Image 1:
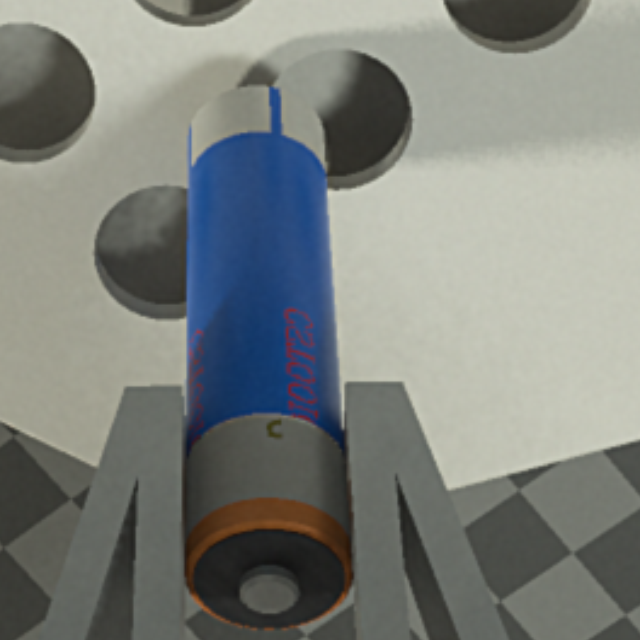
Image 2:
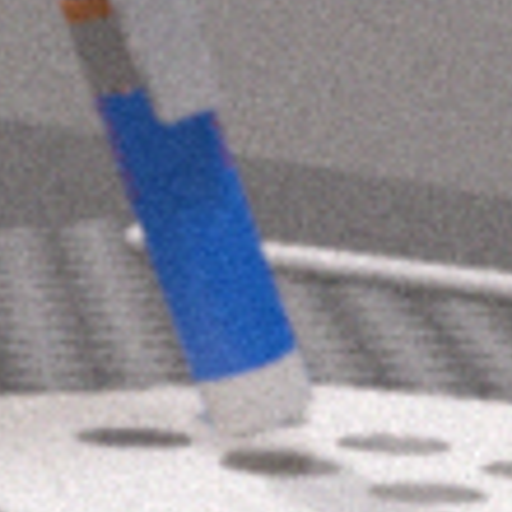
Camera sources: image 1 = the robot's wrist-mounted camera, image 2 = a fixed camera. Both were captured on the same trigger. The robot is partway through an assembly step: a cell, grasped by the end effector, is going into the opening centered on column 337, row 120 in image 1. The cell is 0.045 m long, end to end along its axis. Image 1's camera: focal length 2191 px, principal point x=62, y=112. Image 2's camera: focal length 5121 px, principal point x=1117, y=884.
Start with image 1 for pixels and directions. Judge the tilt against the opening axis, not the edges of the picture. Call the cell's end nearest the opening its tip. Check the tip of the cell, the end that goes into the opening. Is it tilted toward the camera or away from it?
Toward the camera
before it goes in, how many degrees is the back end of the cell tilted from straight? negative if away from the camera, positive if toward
-20.8°
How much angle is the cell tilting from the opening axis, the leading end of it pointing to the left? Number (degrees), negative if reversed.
-2.3
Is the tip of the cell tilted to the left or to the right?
The tip is tilted to the right.
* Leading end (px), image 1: x=255, y=135
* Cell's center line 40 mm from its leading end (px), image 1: x=267, y=531
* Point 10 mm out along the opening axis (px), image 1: x=344, y=161
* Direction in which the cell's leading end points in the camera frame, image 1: [0.05, -0.62, 0.78]
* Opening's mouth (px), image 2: x=279, y=465
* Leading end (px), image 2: x=265, y=418
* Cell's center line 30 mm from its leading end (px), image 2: x=161, y=123
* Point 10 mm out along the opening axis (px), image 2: x=282, y=361
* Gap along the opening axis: 3.3 mm
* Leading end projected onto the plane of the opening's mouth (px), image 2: x=264, y=452
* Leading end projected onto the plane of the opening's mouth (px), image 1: x=255, y=122
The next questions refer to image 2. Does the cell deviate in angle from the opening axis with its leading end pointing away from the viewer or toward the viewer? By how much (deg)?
Away, 4.4°
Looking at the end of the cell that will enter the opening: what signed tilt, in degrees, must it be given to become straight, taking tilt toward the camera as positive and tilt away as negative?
4.4°
